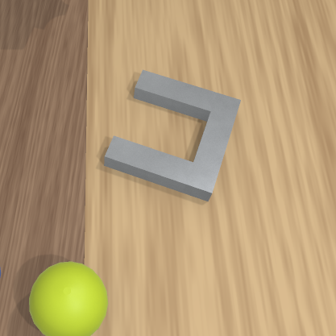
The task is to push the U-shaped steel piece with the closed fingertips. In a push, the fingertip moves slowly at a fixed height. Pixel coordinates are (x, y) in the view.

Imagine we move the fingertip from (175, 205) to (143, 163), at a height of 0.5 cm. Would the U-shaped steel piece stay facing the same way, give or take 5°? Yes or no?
No
